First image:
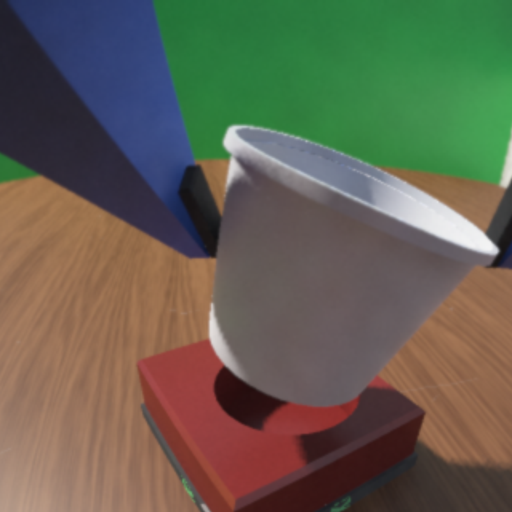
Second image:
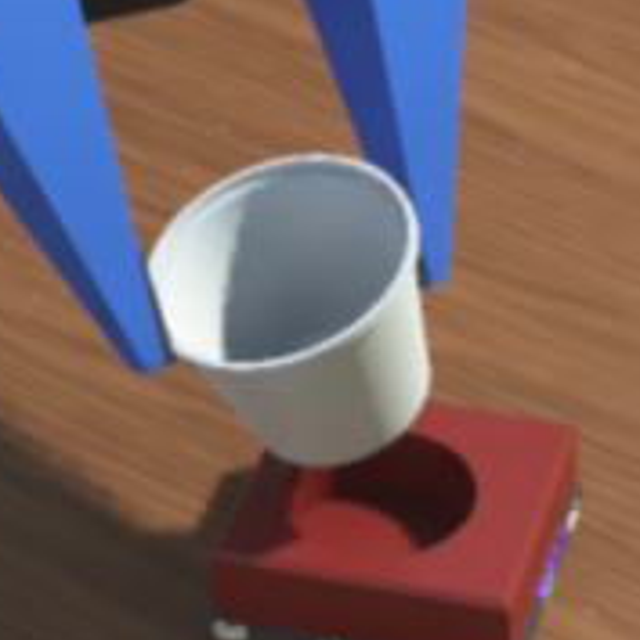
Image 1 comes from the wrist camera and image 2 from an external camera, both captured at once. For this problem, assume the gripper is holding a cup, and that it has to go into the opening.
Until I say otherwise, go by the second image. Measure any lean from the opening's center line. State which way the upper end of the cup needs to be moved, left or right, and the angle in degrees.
Right, 15 degrees
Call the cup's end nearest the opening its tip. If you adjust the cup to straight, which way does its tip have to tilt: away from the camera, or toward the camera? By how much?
Toward the camera, 9 degrees
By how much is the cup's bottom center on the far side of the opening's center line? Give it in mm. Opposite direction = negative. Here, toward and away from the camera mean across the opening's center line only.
+7.9
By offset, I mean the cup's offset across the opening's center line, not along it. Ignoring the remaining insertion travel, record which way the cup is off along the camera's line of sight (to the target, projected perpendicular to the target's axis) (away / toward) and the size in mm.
Away, 7.9 mm
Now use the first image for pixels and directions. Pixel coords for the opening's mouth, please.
(287, 383)
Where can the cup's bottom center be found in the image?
(290, 347)
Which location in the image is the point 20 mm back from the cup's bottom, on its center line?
(333, 253)
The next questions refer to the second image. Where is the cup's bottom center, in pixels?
(339, 392)
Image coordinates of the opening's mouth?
(380, 492)
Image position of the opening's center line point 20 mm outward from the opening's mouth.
(376, 403)
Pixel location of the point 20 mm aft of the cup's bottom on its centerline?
(304, 316)
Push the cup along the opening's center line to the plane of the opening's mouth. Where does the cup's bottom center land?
(343, 464)
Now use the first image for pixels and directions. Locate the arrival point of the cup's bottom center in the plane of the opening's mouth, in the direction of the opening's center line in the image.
(287, 412)
